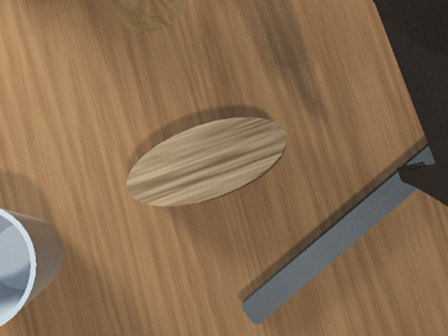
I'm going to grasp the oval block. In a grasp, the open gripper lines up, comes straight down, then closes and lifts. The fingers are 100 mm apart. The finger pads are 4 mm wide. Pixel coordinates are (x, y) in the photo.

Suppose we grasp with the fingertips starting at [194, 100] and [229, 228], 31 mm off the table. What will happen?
It's held firmly, and lifts cleanly.
